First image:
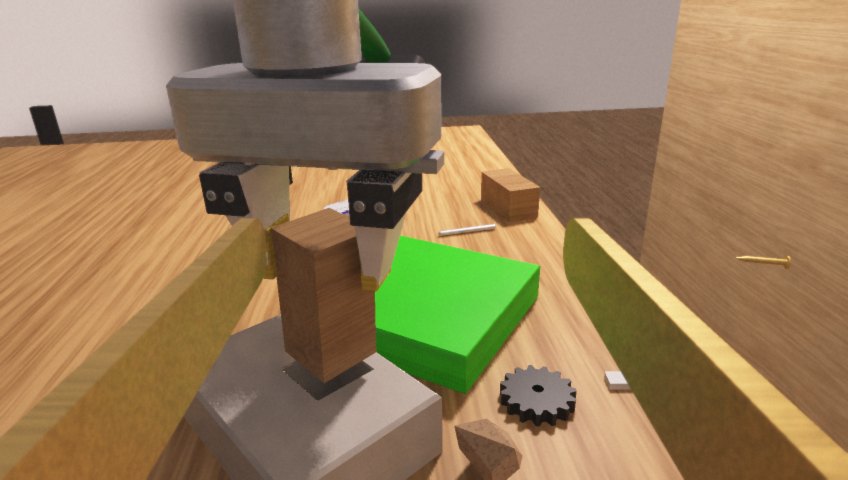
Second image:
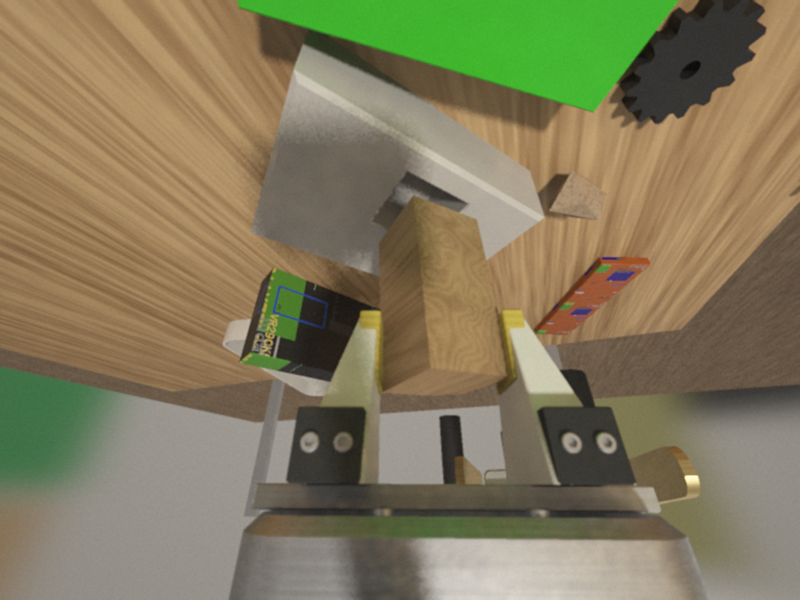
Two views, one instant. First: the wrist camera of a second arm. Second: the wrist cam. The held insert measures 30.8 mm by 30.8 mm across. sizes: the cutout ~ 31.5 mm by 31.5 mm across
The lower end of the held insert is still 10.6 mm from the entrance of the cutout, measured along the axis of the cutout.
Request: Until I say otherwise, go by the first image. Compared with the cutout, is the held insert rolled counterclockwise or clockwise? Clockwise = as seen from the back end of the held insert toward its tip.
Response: counterclockwise
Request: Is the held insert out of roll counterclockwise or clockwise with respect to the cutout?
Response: counterclockwise
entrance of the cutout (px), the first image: (327, 368)
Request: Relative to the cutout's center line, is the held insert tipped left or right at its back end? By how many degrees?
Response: 2 degrees right
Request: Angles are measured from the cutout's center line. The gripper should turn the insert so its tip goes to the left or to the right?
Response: So the tip goes to the right.
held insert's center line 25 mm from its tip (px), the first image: (327, 308)
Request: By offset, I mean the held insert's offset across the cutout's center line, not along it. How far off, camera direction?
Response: 1.5 mm too close to the camera.
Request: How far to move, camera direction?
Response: 1.5 mm away from the camera.
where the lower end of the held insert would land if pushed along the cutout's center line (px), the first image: (332, 369)
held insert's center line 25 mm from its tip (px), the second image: (431, 280)
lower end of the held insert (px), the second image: (426, 231)
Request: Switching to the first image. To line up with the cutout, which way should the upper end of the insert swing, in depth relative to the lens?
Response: Away from the lens
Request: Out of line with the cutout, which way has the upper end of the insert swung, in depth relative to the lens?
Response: Toward the lens
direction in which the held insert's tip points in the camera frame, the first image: [-0.02, 0.89, 0.46]
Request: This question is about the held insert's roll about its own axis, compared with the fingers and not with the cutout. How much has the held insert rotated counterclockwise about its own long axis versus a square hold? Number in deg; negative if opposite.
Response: -30
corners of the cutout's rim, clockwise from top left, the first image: (282, 368), (335, 342), (372, 369), (317, 399)
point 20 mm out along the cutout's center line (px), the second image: (419, 248)
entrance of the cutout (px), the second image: (418, 214)
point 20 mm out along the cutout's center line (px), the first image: (323, 334)
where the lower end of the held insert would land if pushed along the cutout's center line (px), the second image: (425, 214)
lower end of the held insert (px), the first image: (330, 351)
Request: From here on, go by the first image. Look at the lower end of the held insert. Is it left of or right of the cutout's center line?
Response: right
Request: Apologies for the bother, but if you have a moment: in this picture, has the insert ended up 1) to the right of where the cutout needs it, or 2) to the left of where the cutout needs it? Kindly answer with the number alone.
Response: 1
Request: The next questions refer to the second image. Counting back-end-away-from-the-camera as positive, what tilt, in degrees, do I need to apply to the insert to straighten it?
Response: -2 degrees
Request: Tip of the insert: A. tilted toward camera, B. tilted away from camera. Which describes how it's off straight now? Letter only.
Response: A
